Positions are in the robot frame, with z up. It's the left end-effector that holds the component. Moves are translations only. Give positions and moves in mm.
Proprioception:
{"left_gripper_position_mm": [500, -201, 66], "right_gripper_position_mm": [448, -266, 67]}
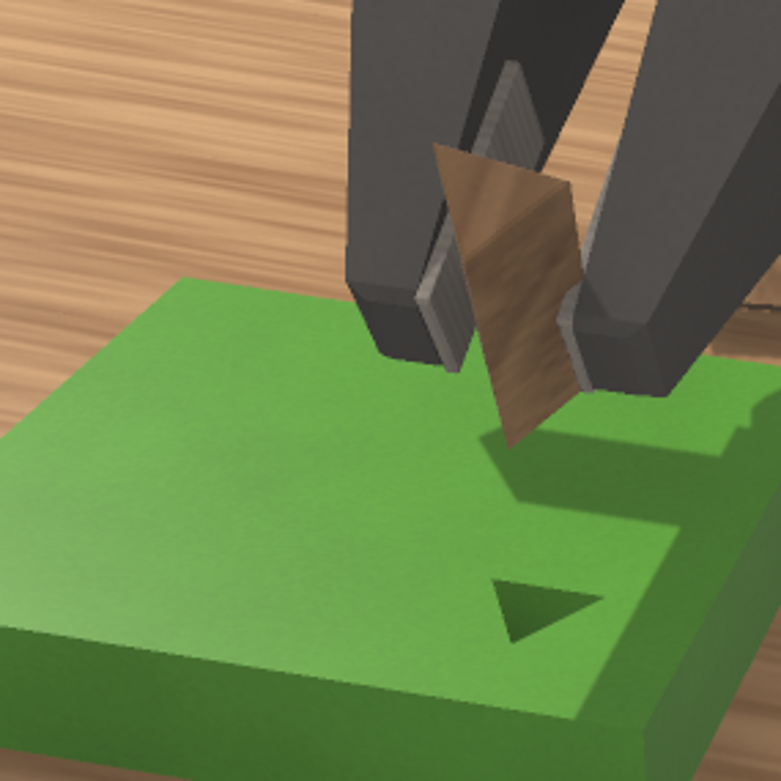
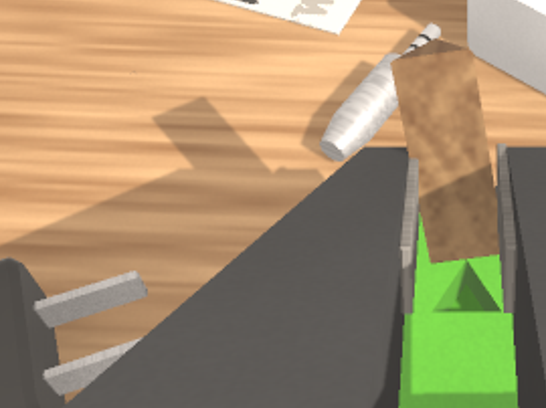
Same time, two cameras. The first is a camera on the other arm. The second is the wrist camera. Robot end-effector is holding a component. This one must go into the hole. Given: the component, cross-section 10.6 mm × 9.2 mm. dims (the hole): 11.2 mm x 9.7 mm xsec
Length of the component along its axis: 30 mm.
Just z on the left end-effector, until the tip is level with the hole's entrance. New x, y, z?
[500, -201, 46]
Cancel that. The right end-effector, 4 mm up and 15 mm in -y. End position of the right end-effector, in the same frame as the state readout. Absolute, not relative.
[448, -281, 71]
